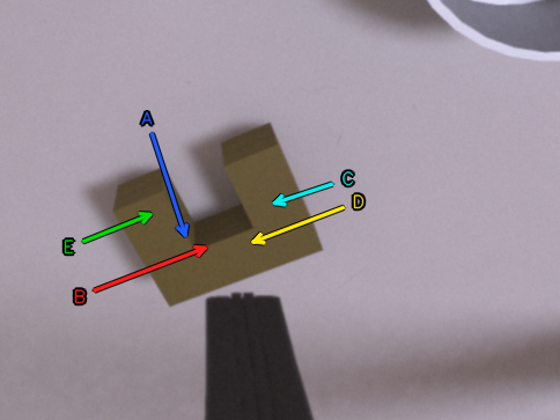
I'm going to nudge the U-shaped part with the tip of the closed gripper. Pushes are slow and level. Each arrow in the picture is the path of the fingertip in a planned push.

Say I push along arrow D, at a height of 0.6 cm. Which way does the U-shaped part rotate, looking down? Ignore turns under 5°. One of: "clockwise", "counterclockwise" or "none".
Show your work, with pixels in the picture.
The push goes from (343, 207) to (253, 241).
In the picture, it goes mostly left.
The center of mass is at (221, 222). Projected to the push's height, it's at (220, 215).
The push's line passes below the center of mass.
Pushing left, below the center of mass, turns it clockwise.
Answer: clockwise
